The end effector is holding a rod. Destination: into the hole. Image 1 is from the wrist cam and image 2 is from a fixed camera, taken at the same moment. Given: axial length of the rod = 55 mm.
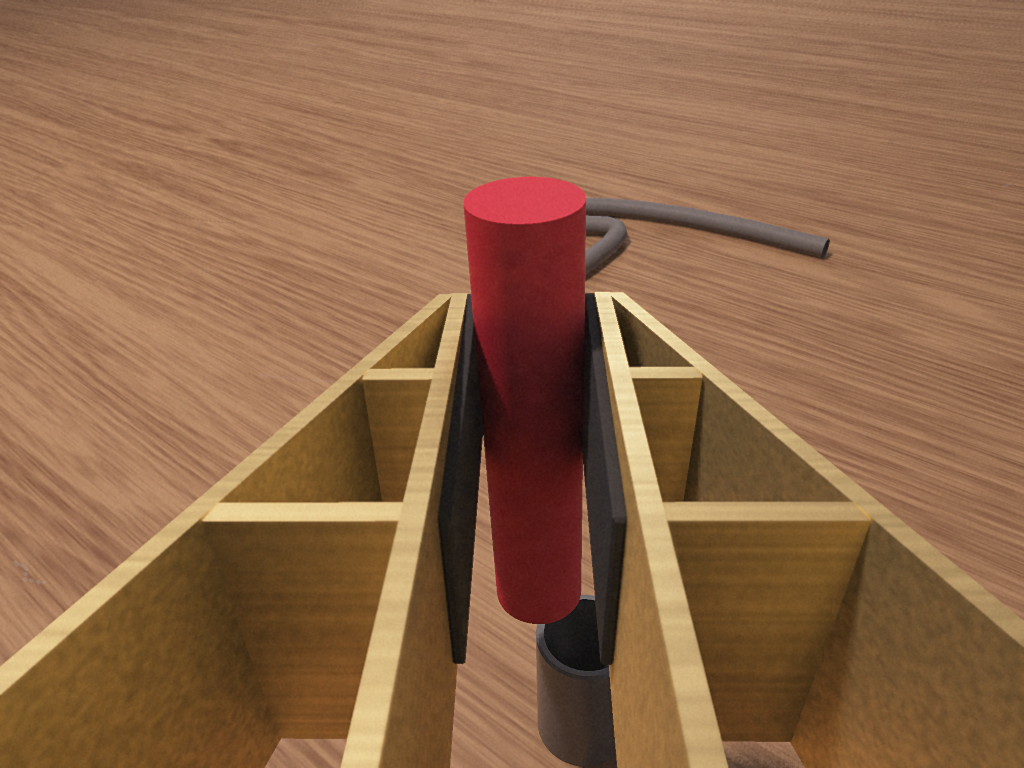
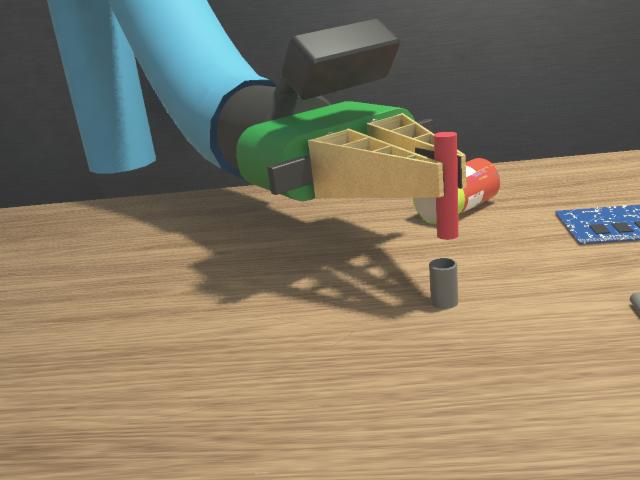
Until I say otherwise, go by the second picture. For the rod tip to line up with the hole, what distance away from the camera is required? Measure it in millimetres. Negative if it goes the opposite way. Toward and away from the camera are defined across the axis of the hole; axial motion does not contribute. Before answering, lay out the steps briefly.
The second picture: lower end at (447, 235), hole at (443, 263)
The first picture: lower end at (538, 588), hole at (586, 633)
Let g be the gap along the axis, d the offset away from the second picture's camera, and s the offset to the right in the second picture
s ≈ 3.0 mm
In the second picture it looks 14.8 mm out along the axis: 0.9 g + 0.43 d = 14.8
In the first picture it looks 5.2 mm out along the axis: 0.59 g - 0.62 d + 0.51 s = 5.2
Solving: g = 13.2 mm, d = 6.7 mm
Final answer: -6.7
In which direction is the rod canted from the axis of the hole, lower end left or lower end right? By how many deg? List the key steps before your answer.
Lower end at (447, 235)
50 mm back along its center line: (445, 143)
If it were straight, that would be at (444, 144)
The difference has a component of 1.0 px right
At about 2.03 px/mm, that's 1.0 / 2.03 = 0.5 mm
Its top leans asin(0.5 / 50) = 1° that way, so its lower end points left
Final answer: Left, 1°
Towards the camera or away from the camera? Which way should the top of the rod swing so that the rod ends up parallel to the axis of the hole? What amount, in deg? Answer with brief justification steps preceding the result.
Lower end at (447, 235)
50 mm back along its center line: (445, 143)
If it were straight, that would be at (444, 144)
The difference has a component of 0.2 px away from the camera
At about 0.5 px/mm, that's 0.2 / 0.5 = 0.4 mm
Its top leans asin(0.4 / 50) = 0° that way
Final answer: 0°
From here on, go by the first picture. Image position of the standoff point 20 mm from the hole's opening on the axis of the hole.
(590, 538)
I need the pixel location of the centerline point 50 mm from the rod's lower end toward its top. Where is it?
(526, 246)
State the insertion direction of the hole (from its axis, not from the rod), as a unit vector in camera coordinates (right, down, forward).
[0.03, 0.81, 0.58]
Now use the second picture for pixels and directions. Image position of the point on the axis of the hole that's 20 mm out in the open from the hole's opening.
(441, 228)
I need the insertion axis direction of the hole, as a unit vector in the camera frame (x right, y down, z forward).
[0.11, 0.92, 0.38]
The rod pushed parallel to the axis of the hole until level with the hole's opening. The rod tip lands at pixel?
(448, 258)
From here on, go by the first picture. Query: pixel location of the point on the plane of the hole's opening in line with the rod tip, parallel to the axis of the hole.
(539, 648)
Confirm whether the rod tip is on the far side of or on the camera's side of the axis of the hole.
Camera's side
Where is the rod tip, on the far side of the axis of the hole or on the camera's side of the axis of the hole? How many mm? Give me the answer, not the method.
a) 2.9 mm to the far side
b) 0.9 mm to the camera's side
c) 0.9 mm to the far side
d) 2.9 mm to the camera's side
d
